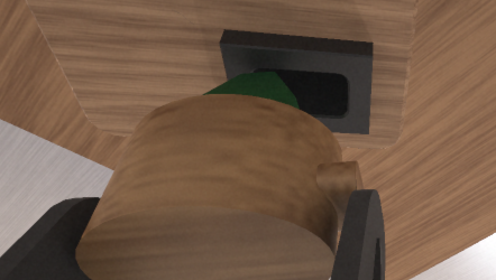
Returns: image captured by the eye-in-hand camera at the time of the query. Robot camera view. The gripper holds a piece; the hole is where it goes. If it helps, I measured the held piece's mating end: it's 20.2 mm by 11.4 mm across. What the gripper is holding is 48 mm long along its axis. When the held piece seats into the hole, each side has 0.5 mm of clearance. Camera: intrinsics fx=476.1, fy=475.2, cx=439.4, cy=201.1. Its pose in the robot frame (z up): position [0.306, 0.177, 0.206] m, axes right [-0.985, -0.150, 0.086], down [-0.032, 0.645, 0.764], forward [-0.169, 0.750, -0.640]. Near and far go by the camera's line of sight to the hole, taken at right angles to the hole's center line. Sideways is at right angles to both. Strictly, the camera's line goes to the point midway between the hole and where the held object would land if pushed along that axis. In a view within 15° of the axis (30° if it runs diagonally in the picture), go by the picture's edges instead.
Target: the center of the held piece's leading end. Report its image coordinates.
(260, 81)
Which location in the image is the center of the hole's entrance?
(301, 94)
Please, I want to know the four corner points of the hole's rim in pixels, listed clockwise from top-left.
(250, 68), (347, 75), (347, 117), (257, 112)
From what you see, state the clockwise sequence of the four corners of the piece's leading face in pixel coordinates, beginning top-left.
(238, 73), (275, 71), (281, 88), (245, 91)
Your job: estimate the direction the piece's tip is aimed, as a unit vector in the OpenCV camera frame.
[-0.09, -0.76, 0.64]
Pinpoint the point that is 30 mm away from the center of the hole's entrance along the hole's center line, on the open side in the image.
(286, 189)
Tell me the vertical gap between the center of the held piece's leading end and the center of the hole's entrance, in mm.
3 mm
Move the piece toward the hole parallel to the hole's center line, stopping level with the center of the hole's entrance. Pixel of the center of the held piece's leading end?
(262, 74)
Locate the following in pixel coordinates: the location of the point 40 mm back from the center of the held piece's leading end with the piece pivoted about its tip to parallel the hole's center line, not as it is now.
(223, 224)
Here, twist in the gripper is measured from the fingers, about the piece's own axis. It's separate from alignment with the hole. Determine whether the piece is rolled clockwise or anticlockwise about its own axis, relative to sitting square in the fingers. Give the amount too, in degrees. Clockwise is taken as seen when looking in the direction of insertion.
0°
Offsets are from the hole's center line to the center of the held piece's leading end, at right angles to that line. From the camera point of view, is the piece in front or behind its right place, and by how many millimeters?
In front, 3 mm
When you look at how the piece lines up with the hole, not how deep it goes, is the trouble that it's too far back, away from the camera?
No
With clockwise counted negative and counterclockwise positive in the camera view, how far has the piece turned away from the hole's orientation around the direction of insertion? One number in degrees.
+10°
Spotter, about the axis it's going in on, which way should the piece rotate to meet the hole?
Clockwise
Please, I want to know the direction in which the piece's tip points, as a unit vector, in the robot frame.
[0.00, 0.00, -1.00]
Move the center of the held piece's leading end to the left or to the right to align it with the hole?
right
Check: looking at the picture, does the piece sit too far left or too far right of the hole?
Too far left
